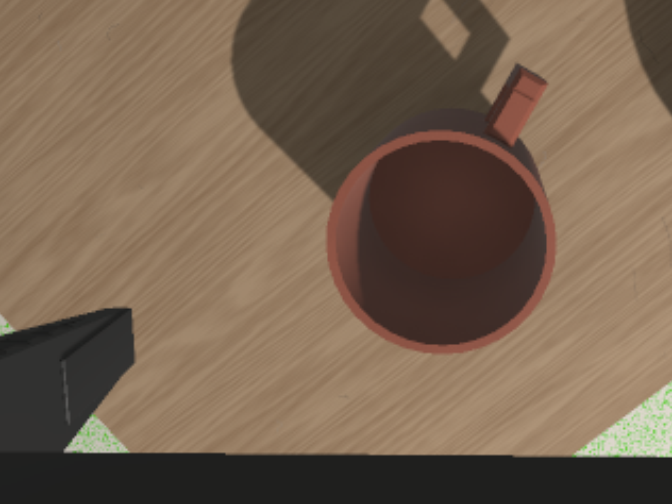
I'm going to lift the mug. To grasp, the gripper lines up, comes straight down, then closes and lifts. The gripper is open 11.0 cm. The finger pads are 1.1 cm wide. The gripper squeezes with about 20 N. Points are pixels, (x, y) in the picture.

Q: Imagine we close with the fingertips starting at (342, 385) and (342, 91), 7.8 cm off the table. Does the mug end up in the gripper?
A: No
